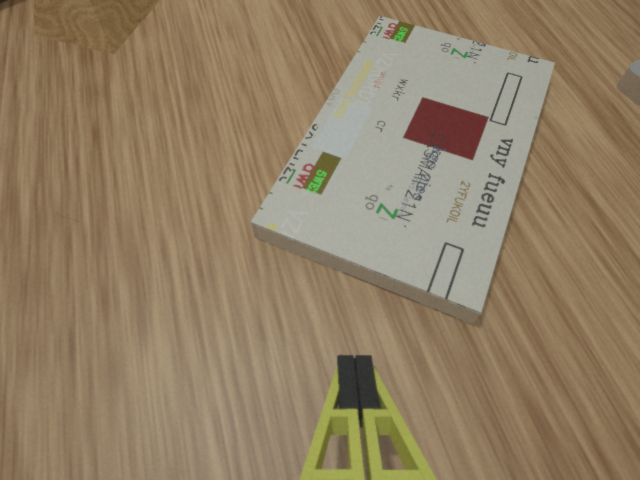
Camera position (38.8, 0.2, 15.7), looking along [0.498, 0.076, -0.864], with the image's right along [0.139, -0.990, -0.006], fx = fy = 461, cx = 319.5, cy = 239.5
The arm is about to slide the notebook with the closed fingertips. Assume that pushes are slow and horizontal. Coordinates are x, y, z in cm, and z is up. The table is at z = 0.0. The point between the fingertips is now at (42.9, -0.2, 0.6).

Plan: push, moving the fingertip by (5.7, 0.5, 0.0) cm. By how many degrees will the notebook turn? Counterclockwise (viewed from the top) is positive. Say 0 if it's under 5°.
-6

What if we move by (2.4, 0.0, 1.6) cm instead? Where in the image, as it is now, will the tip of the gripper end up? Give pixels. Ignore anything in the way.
(364, 275)

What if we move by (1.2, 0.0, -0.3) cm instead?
(357, 331)
